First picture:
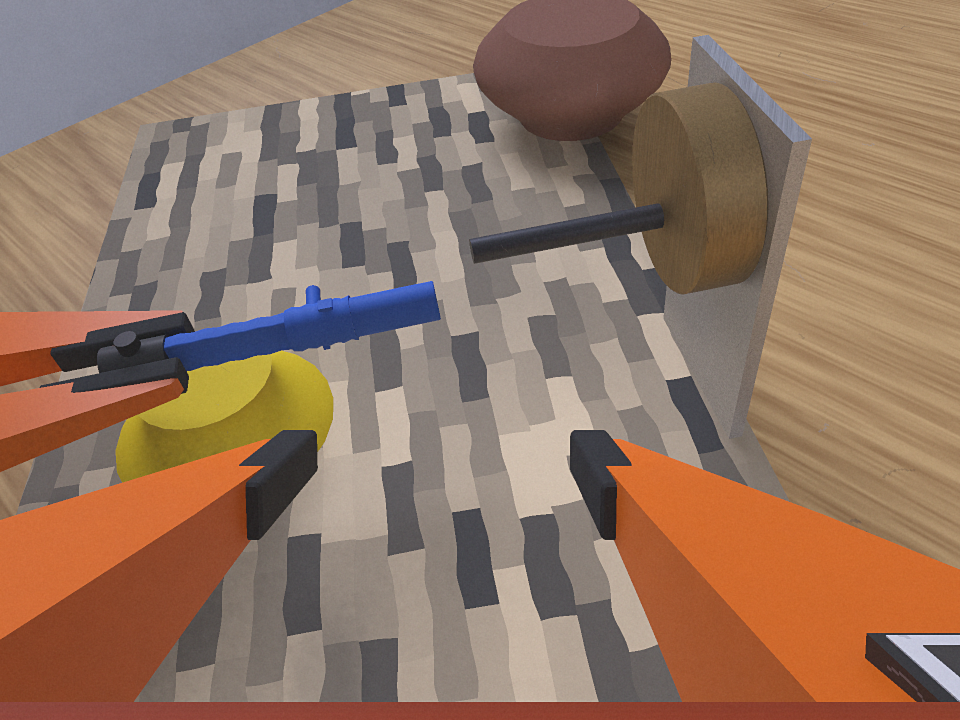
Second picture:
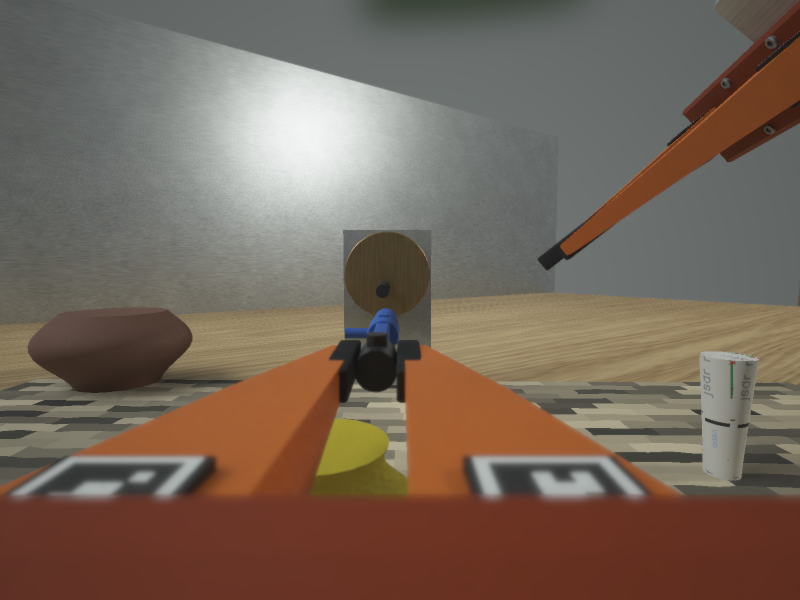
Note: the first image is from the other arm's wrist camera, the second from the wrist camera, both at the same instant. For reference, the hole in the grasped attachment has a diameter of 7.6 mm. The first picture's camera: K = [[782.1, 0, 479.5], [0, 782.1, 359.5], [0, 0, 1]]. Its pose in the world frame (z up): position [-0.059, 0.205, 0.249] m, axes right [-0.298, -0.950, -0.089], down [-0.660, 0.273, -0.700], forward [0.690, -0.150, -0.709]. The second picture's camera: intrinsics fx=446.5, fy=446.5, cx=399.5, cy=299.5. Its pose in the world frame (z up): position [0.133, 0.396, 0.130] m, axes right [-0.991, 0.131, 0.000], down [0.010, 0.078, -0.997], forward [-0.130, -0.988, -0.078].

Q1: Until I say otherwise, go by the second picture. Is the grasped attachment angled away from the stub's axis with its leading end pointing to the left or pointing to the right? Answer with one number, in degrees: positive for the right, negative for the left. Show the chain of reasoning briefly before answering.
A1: Leading end at (386, 319)
50 mm back along its center line: (382, 340)
If it were straight, that would be at (384, 336)
The difference has a component of 2.3 px to the left
At about 2.63 px/mm, that's 2.3 / 2.63 = 0.9 mm
Its tail end leans asin(0.9 / 50) = 1° that way, so its leading end points to the right
So: 1

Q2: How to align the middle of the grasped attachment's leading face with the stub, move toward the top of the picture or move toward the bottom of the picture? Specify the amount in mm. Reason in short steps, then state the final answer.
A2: Leading end at (386, 319), stub at (382, 291)
Gap along the axis ≈ 11.8 mm
Pushed straight on, it lands at (386, 317)
Its miss has a component of 25.7 px toward the bottom of the picture
Scale that way ≈ 1.93 px/mm
Offset = 25.7 / 1.93 = 13.3 mm
So: up, 13.3 mm

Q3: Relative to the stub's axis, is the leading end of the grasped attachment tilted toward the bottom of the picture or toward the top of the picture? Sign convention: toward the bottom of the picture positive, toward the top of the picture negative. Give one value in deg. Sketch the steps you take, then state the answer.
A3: Leading end at (386, 319)
50 mm back along its center line: (382, 340)
If it were straight, that would be at (384, 336)
The difference has a component of 4.0 px toward the bottom of the picture
At about 2.6 px/mm, that's 4.0 / 2.6 = 1.5 mm
Its tail end leans asin(1.5 / 50) = 2° that way, so its leading end points toward the top of the picture
So: -2
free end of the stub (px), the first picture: (471, 251)
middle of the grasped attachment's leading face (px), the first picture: (437, 300)
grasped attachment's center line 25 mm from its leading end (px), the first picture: (351, 318)
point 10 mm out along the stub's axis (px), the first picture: (436, 258)
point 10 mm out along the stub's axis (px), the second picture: (382, 292)
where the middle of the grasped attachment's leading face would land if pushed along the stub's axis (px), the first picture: (477, 292)

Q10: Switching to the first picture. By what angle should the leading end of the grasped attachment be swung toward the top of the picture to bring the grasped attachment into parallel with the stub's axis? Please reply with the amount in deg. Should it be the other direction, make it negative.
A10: -1

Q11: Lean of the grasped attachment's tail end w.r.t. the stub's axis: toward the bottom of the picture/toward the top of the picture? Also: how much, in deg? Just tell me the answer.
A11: down, 1°
